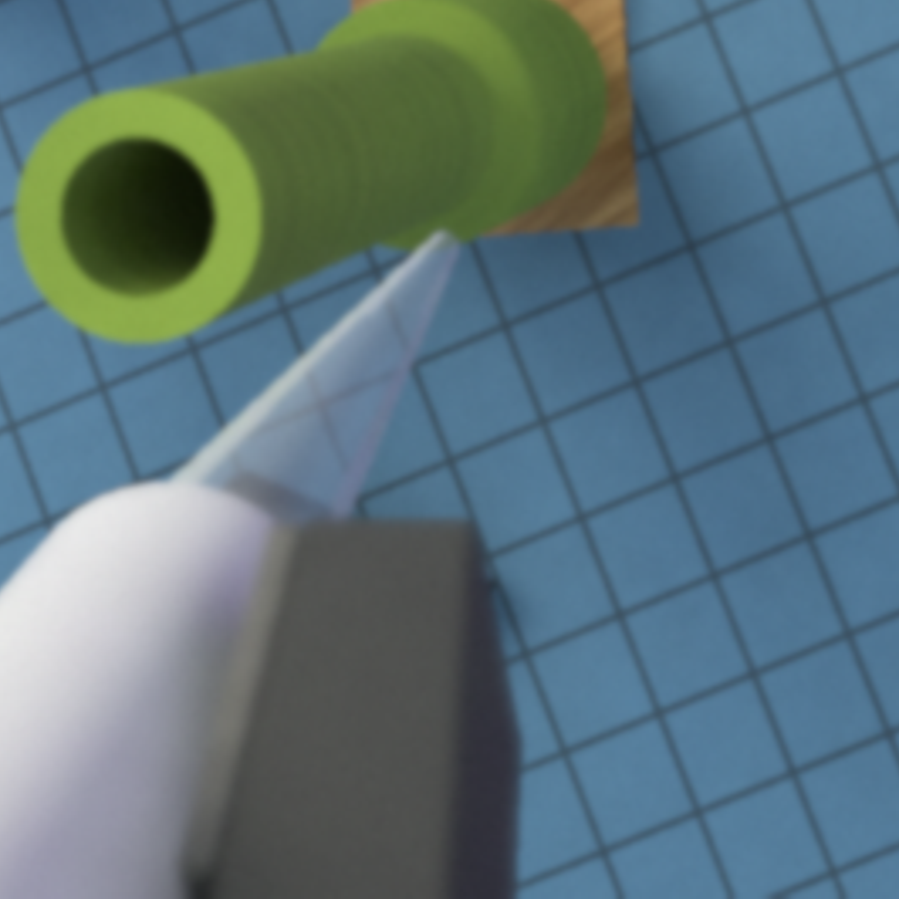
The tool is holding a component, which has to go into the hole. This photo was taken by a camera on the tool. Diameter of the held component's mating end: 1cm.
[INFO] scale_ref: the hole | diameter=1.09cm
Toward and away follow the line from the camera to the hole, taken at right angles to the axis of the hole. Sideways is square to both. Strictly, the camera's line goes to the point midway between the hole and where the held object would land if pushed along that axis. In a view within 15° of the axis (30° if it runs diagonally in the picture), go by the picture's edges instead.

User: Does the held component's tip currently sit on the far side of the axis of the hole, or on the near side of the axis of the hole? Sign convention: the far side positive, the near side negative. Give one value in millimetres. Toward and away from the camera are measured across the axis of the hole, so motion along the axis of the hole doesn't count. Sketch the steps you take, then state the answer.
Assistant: Tip at (444, 246), hole at (137, 216)
Gap along the axis ≈ 0.3 mm
Pushed straight in, it lands at (446, 245)
Its miss has a component of 275.8 px to the near side
Scale that way ≈ 14.47 px/mm
Offset = 275.8 / 14.47 = 19.1 mm
=> -19.1

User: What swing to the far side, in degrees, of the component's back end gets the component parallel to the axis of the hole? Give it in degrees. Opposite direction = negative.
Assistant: 1
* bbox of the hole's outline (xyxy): [60, 136, 215, 297]
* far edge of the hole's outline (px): (65, 246)
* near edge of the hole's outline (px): (209, 187)
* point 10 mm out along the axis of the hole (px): (70, 239)
